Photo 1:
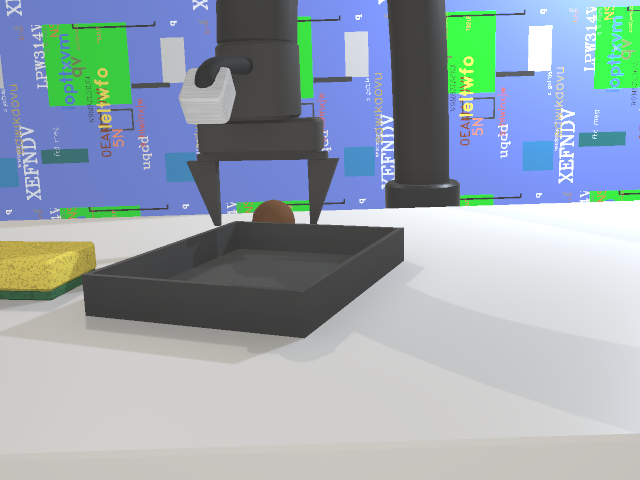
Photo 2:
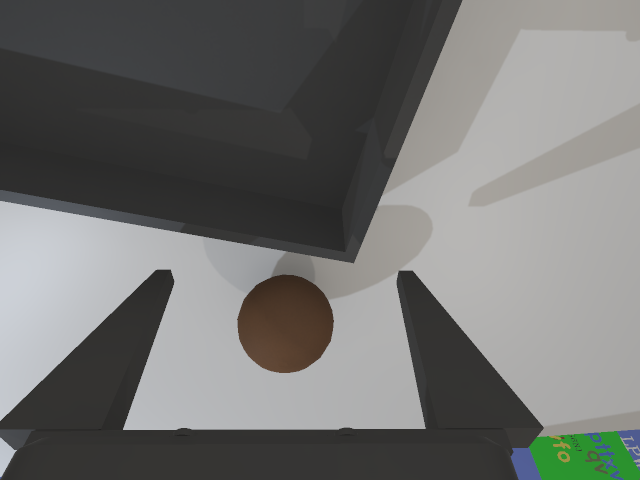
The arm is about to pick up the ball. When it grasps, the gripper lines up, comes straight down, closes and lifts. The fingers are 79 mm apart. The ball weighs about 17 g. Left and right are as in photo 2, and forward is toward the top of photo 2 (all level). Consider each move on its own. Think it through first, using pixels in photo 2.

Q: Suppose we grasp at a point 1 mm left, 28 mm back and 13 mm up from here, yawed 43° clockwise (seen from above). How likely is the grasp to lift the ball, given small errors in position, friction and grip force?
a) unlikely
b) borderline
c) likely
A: Open fingertips: (191, 307) and (356, 392)
Their height above the table: 33 mm
Way in: clear.
The fingers overlap it by 5 mm from their tips.
They meet a corner or a slope.
That's too steep for friction to hold.
Answer: a

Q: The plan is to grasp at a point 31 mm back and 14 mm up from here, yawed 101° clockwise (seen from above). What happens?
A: Open fingertips: (274, 411) and (307, 289)
Their height above the table: 34 mm
Way in: clear.
The fingers overlap it by 4 mm from their tips.
They meet a corner or a slope.
That's too steep for friction to hold.
Answer: It slips out of the fingers as they lift.

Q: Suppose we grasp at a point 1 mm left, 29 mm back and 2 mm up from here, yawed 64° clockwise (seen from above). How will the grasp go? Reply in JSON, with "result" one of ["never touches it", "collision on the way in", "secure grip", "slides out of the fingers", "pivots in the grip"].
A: Open fingertips: (230, 266) and (329, 380)
Their height above the table: 22 mm
Way in: clear.
The fingers overlap it by 16 mm from their tips.
Width at the pads: 37 mm
Once gripped, the pads press on it about 10° from head-on.
Weight: about 17 g
Center of mass: (286, 322), 1 mm horizontally from the middle of where it's gripped
The pads can hold that.
Answer: {"result": "secure grip"}

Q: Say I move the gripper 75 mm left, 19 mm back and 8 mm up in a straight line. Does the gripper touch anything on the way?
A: Path of the gripper's tip: (285, 275) to (82, 328)
Height above the table: 20 mm to 27 mm
After 34 mm, a finger hits the ball at (305, 307).
Answer: Yes
